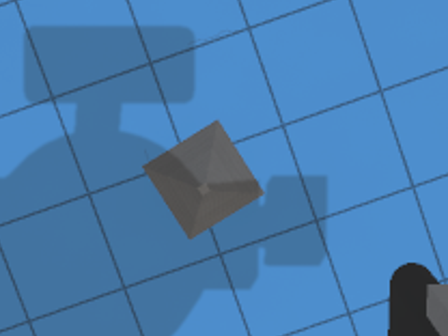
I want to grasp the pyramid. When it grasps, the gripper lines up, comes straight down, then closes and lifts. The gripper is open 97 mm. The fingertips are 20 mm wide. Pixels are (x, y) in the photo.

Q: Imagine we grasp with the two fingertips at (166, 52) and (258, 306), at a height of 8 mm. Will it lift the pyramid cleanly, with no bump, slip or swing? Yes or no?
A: No
